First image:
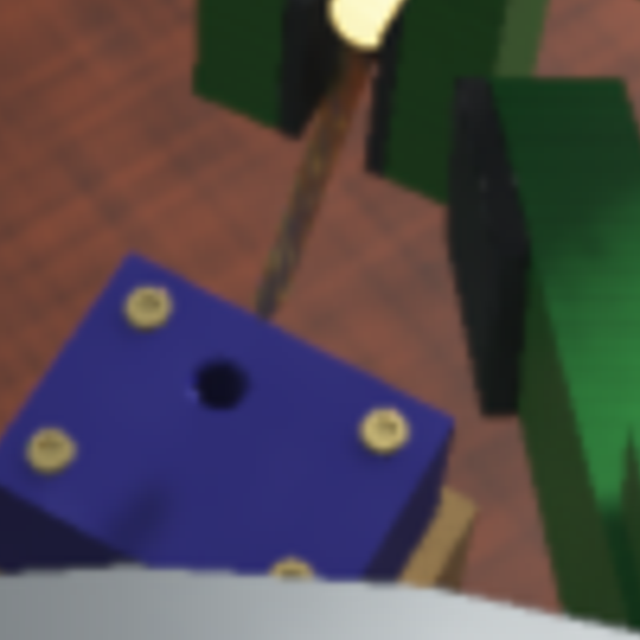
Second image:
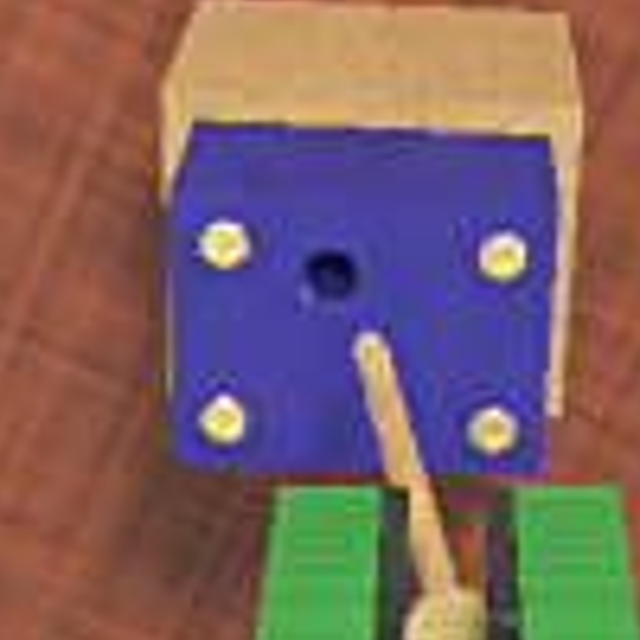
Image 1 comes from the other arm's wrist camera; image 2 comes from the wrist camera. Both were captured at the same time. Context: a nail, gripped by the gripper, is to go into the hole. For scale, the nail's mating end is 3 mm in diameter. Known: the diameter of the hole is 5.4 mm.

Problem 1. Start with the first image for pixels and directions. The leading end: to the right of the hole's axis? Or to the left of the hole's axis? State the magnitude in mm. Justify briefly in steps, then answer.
Leading end at (262, 320), hole at (219, 384)
Gap along the axis ≈ 16.3 mm
Pushed straight in, it lands at (257, 396)
Its miss has a component of 38.6 px right
Scale that way ≈ 9.64 px/mm
Offset = 38.6 / 9.64 = 4.0 mm
=> 4.0 mm right
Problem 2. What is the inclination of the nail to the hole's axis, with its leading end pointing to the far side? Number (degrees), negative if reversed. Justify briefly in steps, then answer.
Leading end at (262, 320)
50 mm back along its center line: (352, 67)
If it were straight, that would be at (278, 35)
The difference has a component of 26.3 px to the near side
At about 9.92 px/mm, that's 26.3 / 9.92 = 2.7 mm
Its rear end leans asin(2.7 / 50) = 3° that way, so its leading end points to the far side
=> +3
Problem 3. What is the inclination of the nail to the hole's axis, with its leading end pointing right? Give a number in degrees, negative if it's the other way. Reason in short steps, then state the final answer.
Leading end at (262, 320)
50 mm back along its center line: (352, 67)
If it were straight, that would be at (278, 35)
The difference has a component of 75.0 px right
At about 11.97 px/mm, that's 75.0 / 11.97 = 6.3 mm
Its rear end leans asin(6.3 / 50) = 7° that way, so its leading end points left
=> -7
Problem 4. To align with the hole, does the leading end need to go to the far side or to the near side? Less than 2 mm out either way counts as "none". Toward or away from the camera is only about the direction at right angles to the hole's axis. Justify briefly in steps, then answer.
The first image: leading end at (262, 320), hole at (219, 384)
The second image: leading end at (365, 332), hole at (330, 279)
Let g be the gap along the axis, d the offset away from the first image's camera, and s the offset to the right in the first image
s ≈ 4.0 mm
In the first image it looks 6.5 mm out along the axis: 0.46 g + 0.89 d - 0.01 s = 6.5
In the second image it looks 4.6 mm out along the axis: 0.35 g - 0.78 d - 0.52 s = 4.6
Solving: g = 16.5 mm, d = -1.2 mm
=> none
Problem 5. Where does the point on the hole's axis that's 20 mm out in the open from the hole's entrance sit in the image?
(222, 290)
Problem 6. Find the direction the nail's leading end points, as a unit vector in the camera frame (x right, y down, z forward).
[-0.11, 0.46, 0.88]
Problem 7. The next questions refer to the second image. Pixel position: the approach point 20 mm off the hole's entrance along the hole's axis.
(320, 354)
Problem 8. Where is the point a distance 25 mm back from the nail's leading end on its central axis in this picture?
(395, 439)
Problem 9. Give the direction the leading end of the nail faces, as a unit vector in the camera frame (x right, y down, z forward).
[-0.14, -0.46, 0.88]
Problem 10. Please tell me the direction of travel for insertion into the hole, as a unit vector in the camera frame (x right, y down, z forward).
[0.00, -0.47, 0.88]
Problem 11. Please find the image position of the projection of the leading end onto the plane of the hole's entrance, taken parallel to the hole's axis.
(370, 273)
